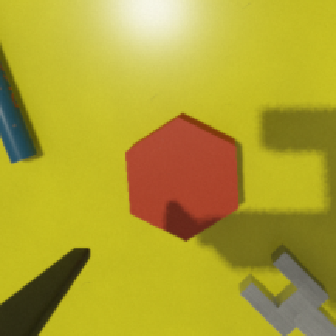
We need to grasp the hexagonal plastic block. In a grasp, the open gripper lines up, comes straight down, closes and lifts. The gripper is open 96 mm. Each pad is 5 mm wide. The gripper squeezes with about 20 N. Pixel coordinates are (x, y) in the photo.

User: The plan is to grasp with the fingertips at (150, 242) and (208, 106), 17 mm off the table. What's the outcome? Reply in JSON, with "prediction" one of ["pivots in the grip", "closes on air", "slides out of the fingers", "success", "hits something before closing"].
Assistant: {"prediction": "success"}
